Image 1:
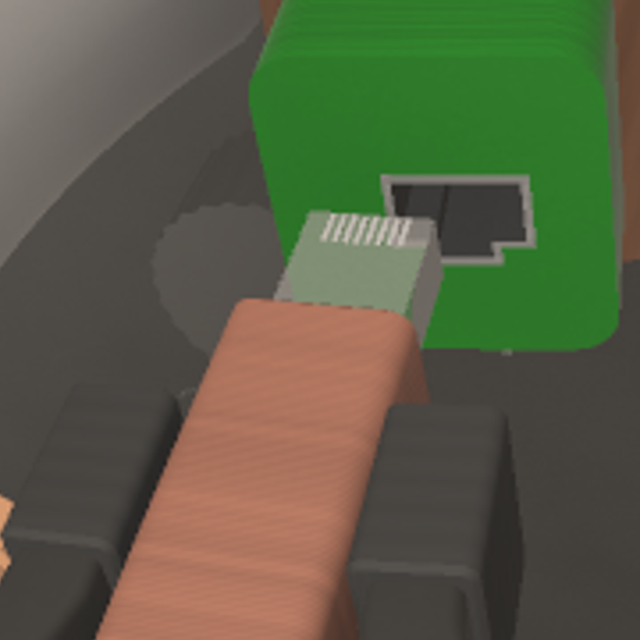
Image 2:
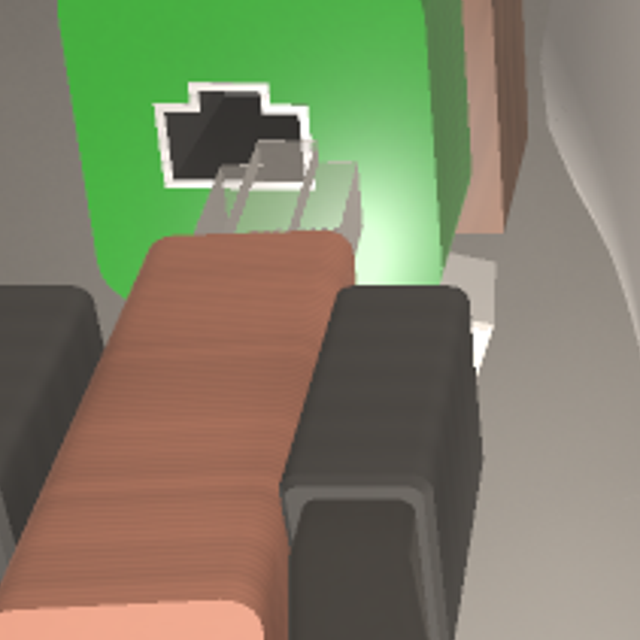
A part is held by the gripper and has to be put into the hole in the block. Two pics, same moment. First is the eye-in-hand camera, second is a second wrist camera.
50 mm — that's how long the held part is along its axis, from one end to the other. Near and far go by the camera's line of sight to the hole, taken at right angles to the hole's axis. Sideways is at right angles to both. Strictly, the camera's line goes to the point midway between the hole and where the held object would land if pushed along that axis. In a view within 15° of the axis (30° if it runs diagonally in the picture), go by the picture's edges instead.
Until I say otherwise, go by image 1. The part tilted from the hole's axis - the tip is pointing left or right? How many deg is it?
Right, 4.9°
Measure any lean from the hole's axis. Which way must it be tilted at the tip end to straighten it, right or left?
left
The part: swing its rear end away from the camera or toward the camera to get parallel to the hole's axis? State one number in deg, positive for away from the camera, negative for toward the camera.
-1.4
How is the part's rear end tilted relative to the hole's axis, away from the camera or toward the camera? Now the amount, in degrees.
Away, 1.4°
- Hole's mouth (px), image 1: (458, 212)
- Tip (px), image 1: (377, 241)
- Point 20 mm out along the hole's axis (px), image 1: (431, 367)
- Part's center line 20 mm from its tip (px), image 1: (319, 403)
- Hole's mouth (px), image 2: (235, 146)
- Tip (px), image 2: (293, 193)
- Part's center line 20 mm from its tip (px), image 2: (244, 345)
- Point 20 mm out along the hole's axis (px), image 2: (157, 285)
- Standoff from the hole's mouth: 5.5 mm
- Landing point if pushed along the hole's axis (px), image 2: (310, 159)
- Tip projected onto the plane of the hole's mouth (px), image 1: (387, 202)
